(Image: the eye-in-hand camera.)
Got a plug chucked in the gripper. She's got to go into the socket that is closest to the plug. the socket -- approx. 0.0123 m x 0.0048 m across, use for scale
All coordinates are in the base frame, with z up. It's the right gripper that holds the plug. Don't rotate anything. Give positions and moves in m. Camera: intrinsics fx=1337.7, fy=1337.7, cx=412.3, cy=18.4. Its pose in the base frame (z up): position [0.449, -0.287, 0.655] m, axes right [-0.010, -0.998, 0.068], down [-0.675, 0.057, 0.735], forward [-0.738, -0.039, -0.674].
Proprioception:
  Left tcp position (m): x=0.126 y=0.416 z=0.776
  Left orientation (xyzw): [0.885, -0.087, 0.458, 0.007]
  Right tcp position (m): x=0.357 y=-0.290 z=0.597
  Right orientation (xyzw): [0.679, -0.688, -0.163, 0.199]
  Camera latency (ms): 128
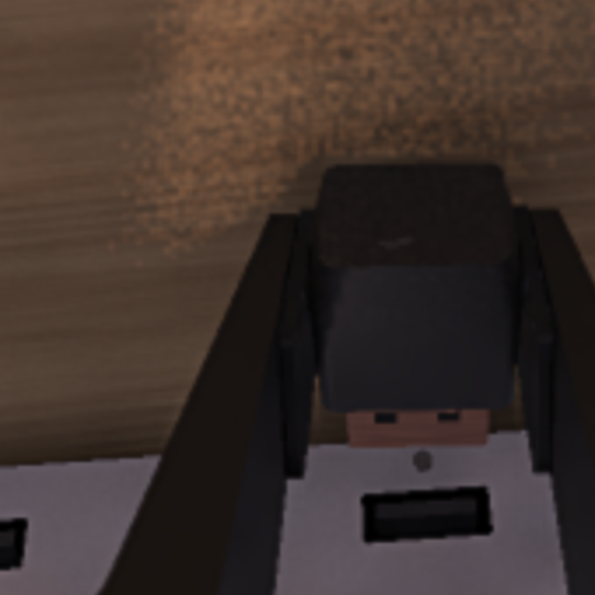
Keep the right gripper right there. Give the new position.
x=0.357 y=-0.290 z=0.597
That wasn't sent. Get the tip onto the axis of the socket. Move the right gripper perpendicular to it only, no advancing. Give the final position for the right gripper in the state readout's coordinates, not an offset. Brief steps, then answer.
Now at x=0.357 y=-0.290 z=0.597
Move by x=0.000 y=-0.001 z=0.002
x: 0.357 + 0.000 = 0.357
y: -0.290 - 0.001 = -0.291
z: 0.597 + 0.002 = 0.599
Final answer: x=0.357 y=-0.291 z=0.599
